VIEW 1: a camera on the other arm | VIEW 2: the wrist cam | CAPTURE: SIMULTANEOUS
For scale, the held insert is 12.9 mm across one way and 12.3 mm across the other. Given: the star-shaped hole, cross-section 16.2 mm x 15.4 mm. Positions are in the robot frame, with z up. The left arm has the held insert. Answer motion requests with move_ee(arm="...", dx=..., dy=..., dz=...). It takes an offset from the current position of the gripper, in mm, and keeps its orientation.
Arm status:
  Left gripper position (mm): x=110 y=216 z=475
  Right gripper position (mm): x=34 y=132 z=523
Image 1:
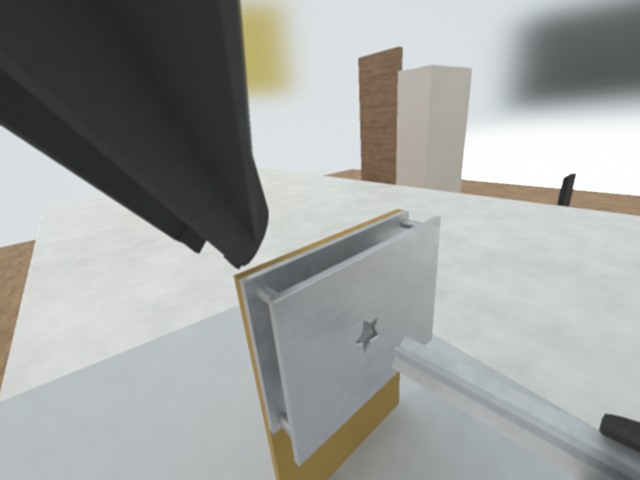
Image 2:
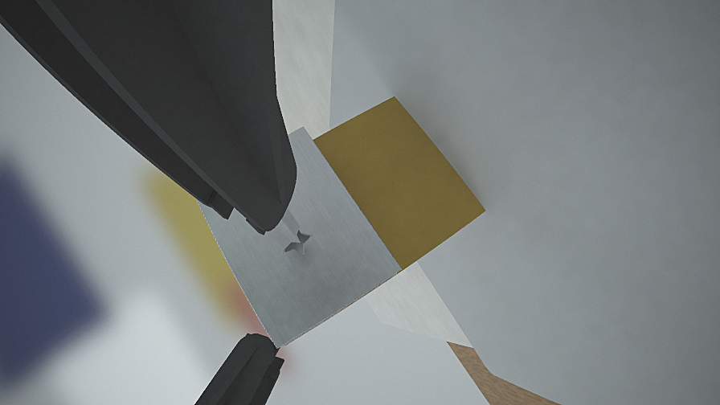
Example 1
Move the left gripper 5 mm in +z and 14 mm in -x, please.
move_ee(arm="left", dx=-14, dy=0, dz=5)
